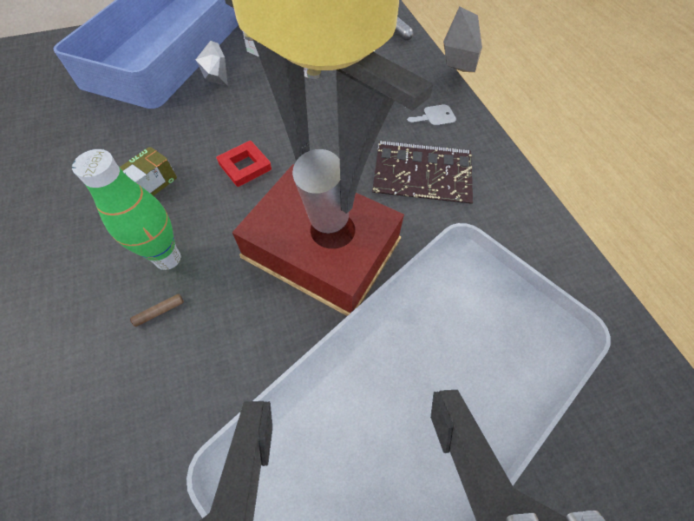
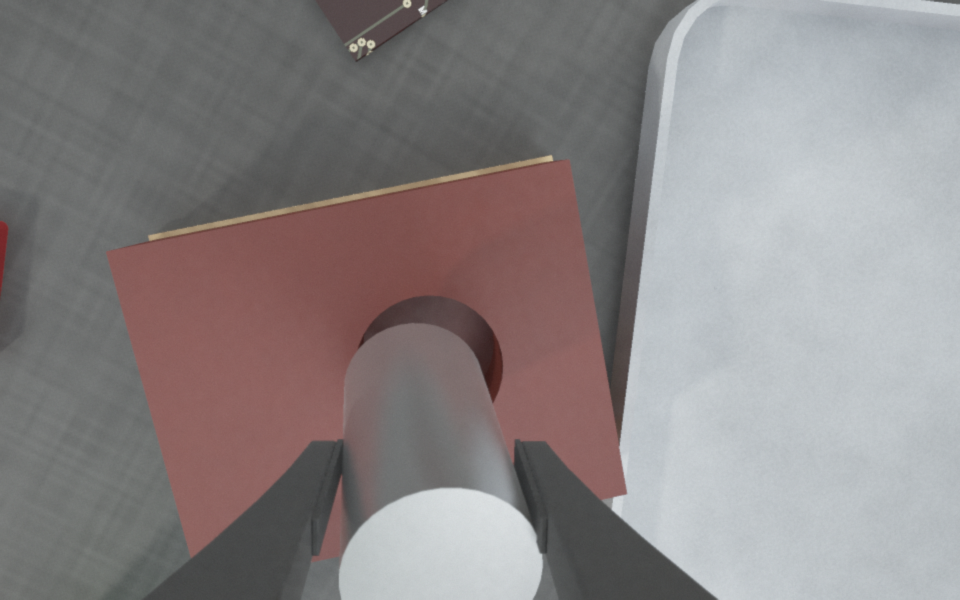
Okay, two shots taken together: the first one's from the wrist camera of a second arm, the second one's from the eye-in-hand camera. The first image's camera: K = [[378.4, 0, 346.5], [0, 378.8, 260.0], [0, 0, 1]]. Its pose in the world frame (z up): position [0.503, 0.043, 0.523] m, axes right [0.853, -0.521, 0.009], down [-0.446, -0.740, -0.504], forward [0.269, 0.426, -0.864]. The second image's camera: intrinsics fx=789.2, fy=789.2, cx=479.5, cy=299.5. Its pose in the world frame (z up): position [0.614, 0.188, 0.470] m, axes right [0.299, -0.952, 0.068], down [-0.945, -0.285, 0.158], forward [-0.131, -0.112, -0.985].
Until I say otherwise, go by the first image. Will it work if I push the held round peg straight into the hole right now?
No. Swing the held round peg's tail end 5° right and 12° away from the camera, pivoting on its tip. Shift the held round peg 2.1 mm right and 2.2 mm toward the camera. Then slide it straight in.
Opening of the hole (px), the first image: (332, 229)
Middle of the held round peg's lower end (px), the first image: (328, 214)
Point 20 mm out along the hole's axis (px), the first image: (332, 212)
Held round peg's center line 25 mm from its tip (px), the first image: (324, 196)
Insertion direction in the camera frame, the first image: [-0.01, 0.50, 0.86]
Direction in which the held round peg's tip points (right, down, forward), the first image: [0.07, 0.31, 0.95]
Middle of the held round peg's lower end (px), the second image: (414, 386)
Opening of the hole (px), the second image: (429, 368)
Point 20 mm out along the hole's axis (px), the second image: (430, 394)
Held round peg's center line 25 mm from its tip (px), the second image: (424, 456)
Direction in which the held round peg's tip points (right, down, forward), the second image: [-0.15, -0.36, 0.92]
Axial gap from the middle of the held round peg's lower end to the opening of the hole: 14.7 mm
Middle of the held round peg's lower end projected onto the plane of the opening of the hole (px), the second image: (414, 368)
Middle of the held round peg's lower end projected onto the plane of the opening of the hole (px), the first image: (329, 227)
